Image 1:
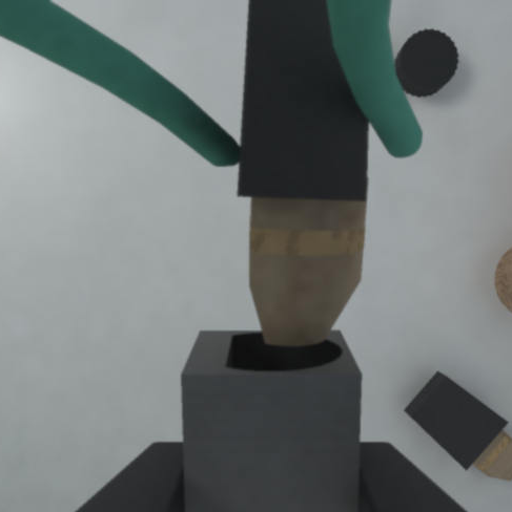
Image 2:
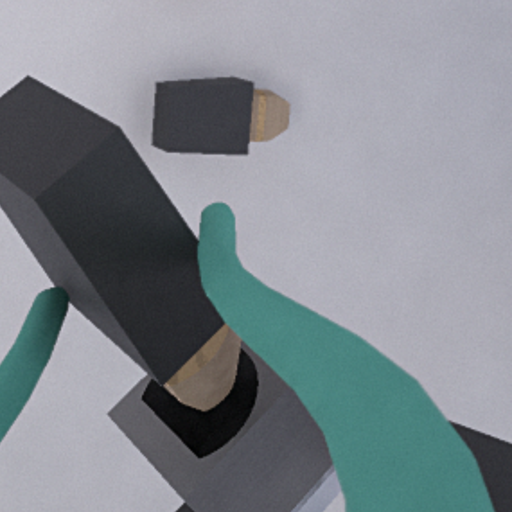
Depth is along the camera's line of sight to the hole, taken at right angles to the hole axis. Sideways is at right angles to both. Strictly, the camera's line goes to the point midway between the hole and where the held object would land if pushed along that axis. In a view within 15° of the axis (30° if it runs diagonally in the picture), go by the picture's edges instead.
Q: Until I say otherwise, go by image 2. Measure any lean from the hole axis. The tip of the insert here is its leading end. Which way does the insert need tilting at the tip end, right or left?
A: Right

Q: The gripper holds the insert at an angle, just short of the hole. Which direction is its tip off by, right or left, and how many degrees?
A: Left, 2 degrees

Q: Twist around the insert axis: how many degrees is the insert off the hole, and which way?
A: 2°, counterclockwise

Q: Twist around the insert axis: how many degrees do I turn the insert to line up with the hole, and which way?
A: 2°, clockwise

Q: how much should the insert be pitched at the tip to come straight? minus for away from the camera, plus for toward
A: +2°

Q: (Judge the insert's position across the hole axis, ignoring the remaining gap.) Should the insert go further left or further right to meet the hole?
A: left
